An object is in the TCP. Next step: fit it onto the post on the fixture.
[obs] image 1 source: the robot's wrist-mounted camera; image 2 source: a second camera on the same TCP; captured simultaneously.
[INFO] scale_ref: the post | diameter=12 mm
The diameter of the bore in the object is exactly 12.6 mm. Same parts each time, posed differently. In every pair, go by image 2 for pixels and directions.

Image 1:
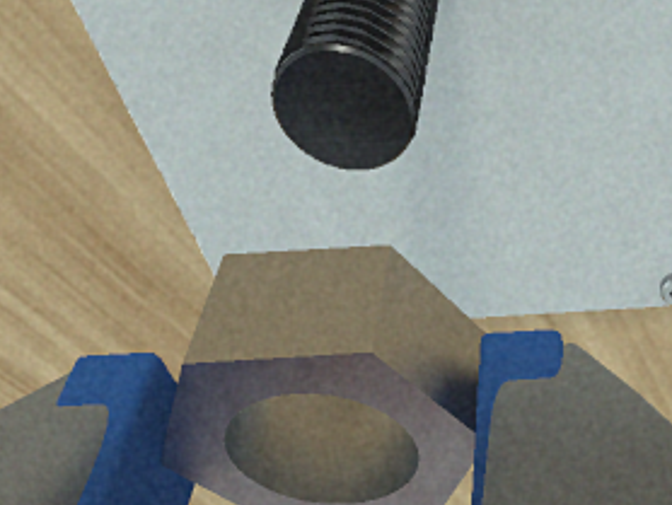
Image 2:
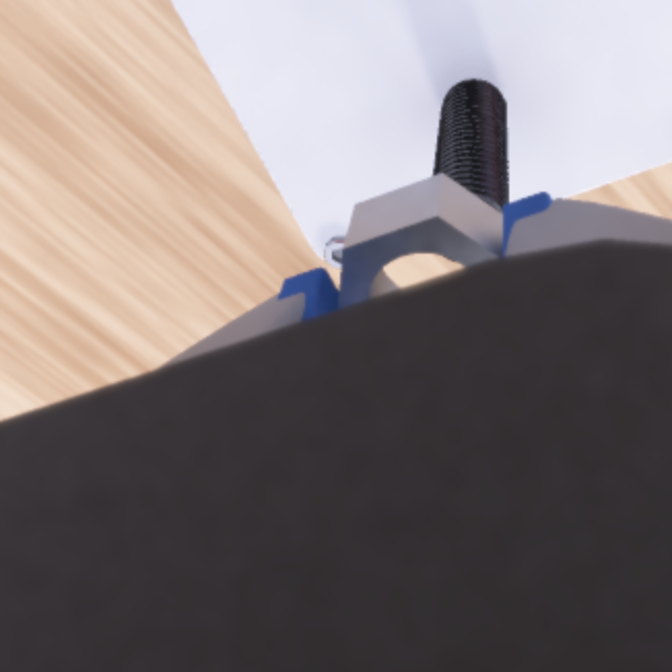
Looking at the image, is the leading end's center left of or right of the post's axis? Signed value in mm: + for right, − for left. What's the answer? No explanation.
-4.4
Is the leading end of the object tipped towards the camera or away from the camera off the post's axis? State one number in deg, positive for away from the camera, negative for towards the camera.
0.0
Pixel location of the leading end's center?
[431, 253]
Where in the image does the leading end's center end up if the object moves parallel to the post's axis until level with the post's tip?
[439, 181]

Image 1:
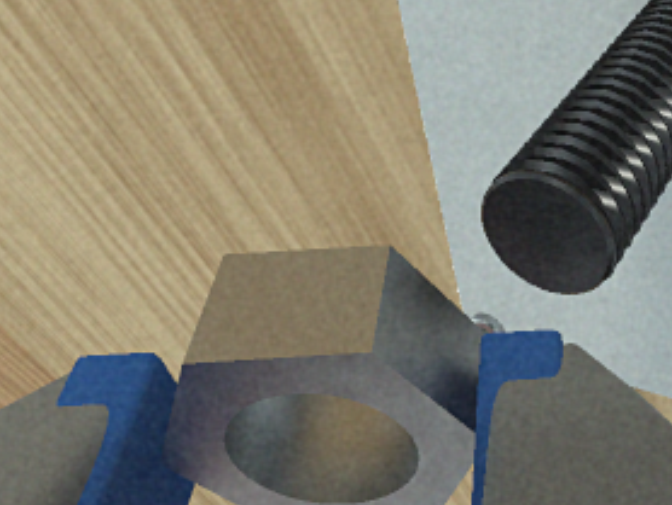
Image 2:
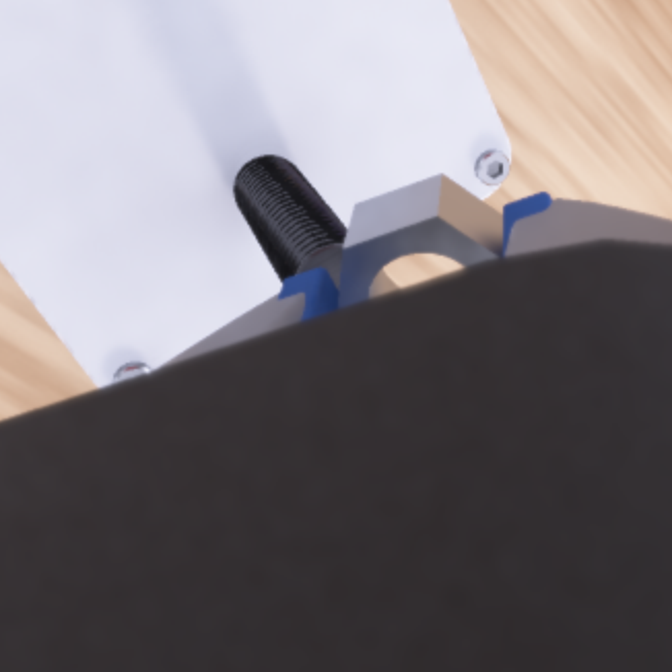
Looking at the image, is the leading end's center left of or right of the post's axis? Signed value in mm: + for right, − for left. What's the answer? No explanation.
8.5
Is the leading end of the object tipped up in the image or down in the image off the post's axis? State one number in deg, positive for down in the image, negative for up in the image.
-8.9
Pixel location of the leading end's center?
[431, 253]
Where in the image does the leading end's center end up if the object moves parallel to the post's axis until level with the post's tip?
[397, 218]

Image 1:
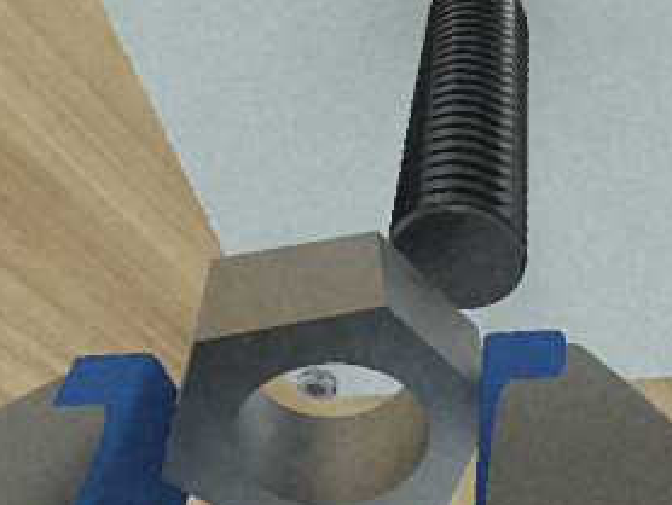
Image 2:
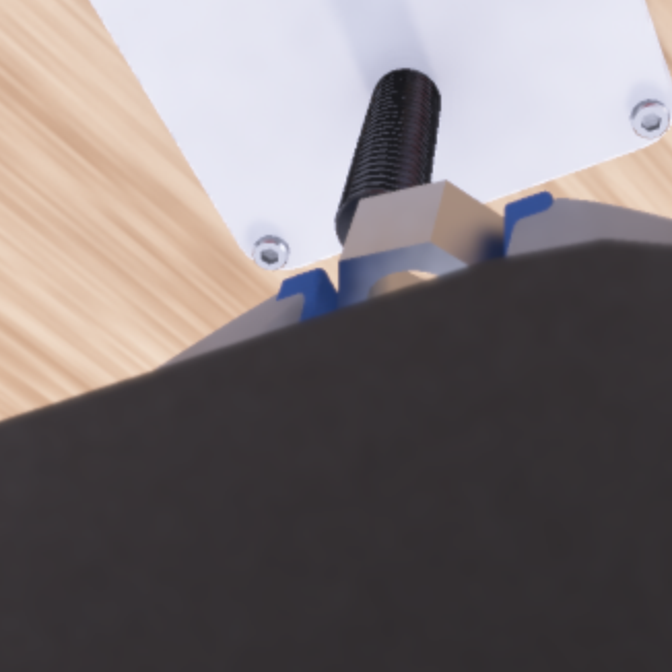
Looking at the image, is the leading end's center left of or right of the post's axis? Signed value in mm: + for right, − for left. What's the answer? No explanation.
7.5
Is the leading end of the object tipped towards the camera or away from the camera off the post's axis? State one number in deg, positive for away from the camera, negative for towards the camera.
-14.7
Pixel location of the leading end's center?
[438, 246]
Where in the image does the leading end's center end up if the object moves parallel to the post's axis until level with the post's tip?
[442, 207]

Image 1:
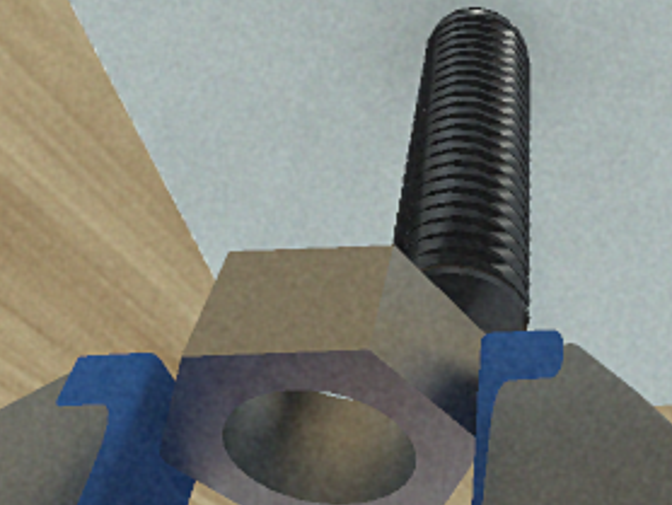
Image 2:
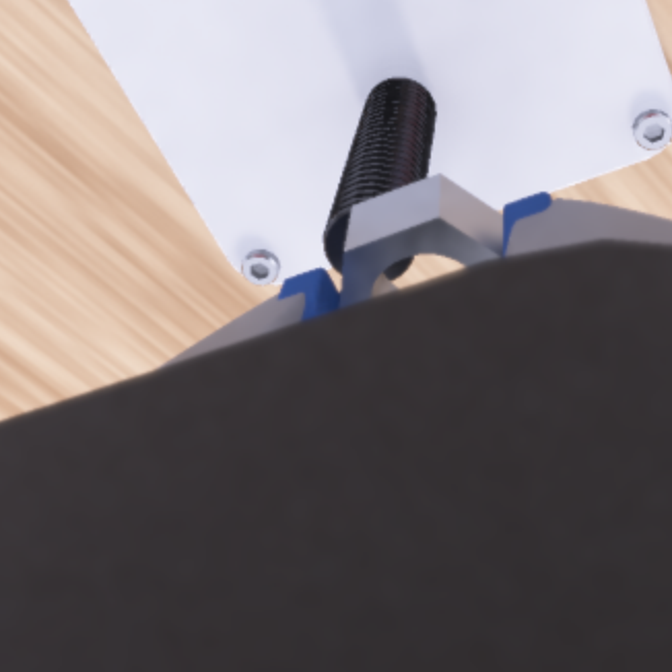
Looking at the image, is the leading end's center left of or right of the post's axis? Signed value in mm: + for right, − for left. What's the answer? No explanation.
7.3
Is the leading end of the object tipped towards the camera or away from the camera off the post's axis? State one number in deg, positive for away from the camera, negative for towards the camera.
-0.5
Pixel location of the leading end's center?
[429, 252]
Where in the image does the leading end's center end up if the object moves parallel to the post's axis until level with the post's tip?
[431, 238]

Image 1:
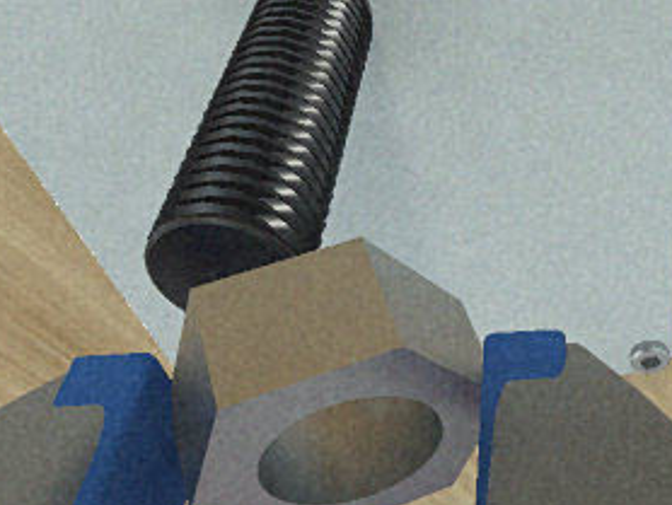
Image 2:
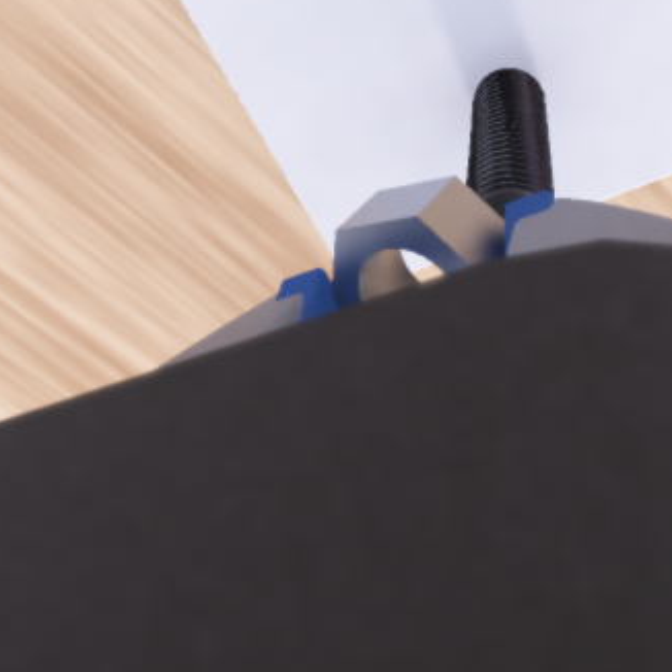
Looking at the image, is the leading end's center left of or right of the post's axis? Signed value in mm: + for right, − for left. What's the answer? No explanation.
-7.6
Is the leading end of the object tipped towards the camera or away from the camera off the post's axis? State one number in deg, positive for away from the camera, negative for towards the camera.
-2.5
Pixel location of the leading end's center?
[446, 253]
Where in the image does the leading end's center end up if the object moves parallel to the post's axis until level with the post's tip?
[448, 232]
